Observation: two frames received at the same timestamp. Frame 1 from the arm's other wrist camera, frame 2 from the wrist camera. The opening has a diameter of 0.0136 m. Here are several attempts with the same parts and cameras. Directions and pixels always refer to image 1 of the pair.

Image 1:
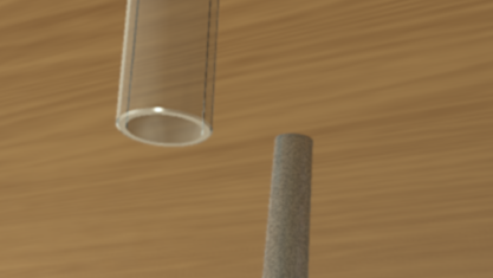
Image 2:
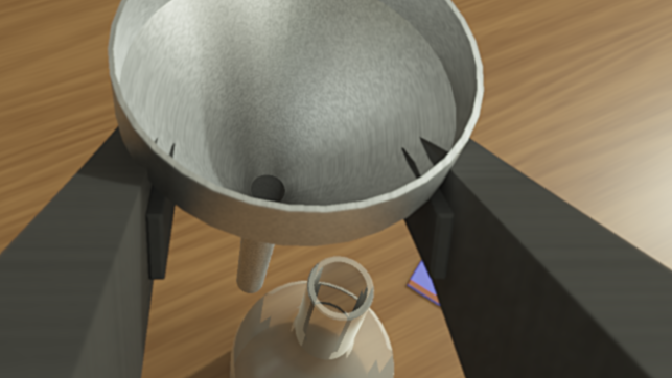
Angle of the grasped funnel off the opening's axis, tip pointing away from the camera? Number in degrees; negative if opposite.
-1

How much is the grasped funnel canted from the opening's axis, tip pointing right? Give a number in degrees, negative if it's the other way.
2
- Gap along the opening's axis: 1.2 mm

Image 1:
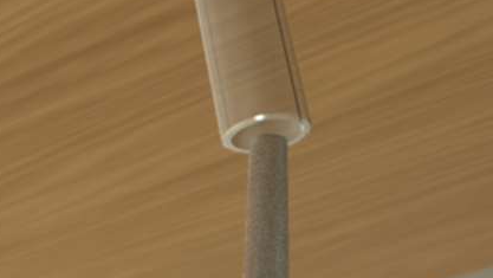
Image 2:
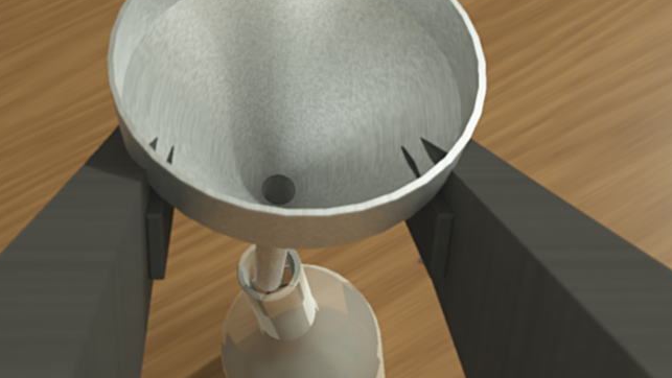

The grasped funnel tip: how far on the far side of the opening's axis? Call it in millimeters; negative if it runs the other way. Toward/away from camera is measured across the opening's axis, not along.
-3.6

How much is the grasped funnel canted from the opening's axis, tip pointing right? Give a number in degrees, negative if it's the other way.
12
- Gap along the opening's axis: 2.6 mm

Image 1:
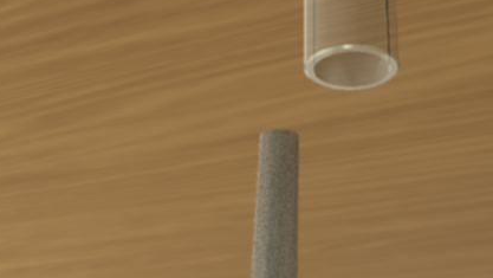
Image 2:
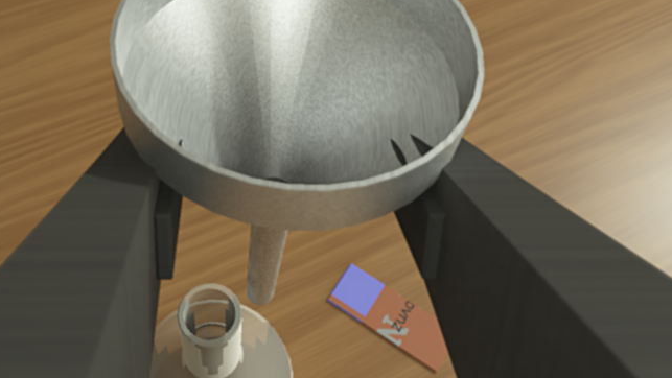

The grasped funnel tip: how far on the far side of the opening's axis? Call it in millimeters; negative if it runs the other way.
1.1

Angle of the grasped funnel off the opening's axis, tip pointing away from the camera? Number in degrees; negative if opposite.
-4

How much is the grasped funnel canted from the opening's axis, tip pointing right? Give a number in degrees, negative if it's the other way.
2
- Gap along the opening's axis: 12.0 mm

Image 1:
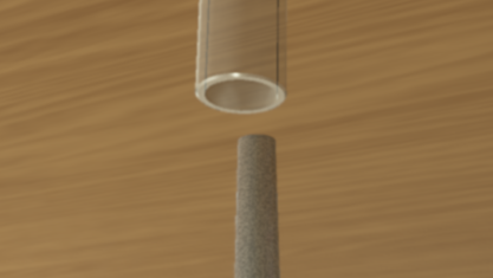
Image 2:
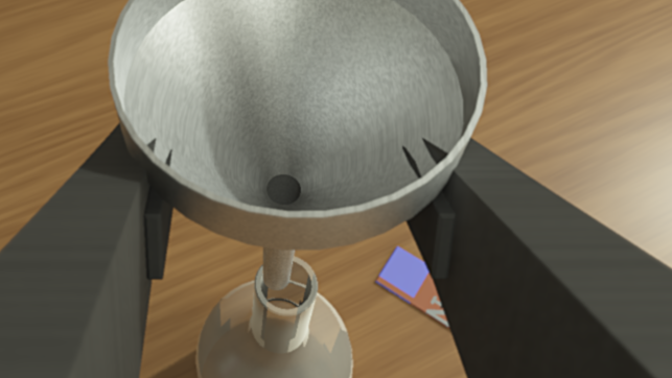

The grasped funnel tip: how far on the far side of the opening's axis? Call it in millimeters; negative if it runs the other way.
-2.3

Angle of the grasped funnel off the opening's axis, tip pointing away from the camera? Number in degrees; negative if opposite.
0

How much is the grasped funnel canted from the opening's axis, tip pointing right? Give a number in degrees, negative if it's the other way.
-1
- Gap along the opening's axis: 9.9 mm

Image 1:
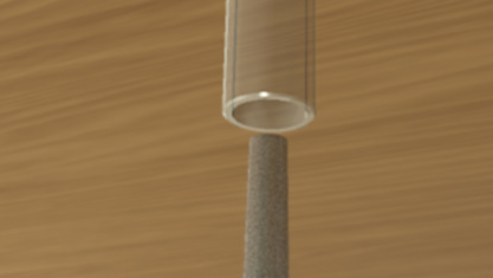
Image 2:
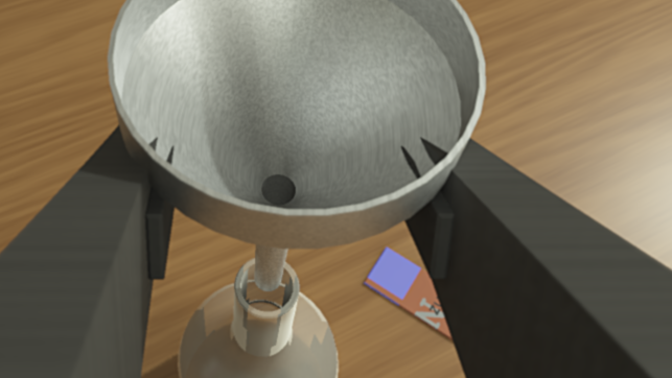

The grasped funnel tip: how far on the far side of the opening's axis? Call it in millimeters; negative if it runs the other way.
0.0

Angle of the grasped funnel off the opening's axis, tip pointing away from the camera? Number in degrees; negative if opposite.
0

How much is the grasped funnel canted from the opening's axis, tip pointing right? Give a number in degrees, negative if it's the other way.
0
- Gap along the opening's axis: 5.0 mm
